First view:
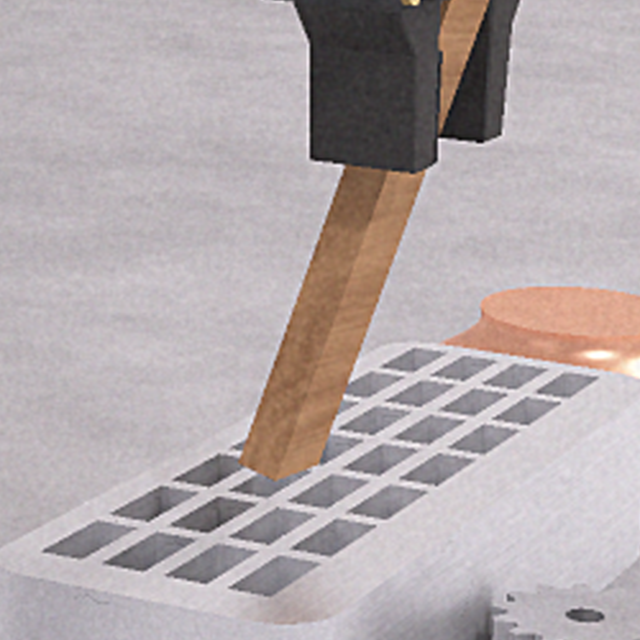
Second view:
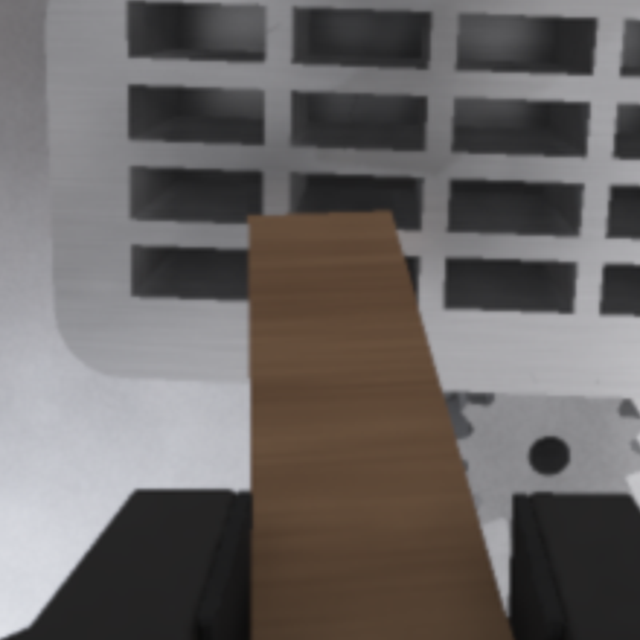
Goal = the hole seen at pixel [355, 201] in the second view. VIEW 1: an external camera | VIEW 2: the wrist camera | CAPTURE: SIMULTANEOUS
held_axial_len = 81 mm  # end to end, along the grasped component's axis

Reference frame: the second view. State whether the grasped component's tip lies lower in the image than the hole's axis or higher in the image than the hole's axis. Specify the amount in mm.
lower, 2.3 mm

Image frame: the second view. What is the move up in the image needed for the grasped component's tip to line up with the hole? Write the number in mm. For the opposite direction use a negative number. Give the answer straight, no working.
+2.3

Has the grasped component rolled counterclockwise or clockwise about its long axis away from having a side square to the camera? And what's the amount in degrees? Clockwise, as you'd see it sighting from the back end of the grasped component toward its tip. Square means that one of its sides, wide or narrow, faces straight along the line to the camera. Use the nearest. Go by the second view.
clockwise, 7 degrees

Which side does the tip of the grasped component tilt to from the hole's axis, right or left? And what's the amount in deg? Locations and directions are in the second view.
left, 7 degrees

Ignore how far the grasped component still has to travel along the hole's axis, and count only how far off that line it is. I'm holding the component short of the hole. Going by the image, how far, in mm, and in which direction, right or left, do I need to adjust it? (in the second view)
4.1 mm, right

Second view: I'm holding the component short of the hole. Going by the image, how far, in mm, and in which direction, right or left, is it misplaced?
4.1 mm, left

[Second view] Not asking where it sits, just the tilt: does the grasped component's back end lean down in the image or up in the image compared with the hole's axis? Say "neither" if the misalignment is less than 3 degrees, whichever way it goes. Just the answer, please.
down

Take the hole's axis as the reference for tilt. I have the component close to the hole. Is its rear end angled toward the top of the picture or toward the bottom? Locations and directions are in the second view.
Bottom
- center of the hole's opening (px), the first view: (273, 525)
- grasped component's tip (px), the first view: (278, 465)
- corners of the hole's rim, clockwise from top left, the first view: (227, 537), (277, 507), (317, 514), (269, 545)
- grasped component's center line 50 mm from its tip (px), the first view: (385, 170)
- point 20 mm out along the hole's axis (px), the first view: (277, 406)
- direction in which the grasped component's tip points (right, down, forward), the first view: [-0.35, 0.89, 0.28]
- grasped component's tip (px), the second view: (320, 237)
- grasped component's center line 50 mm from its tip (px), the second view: (361, 531)
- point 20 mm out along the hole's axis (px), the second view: (350, 233)
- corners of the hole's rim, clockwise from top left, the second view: (289, 172), (424, 177), (421, 231), (288, 226)
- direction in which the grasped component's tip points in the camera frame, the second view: [-0.12, -0.47, 0.88]
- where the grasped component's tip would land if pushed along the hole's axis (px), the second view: (325, 218)
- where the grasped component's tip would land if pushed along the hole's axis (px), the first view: (275, 535)
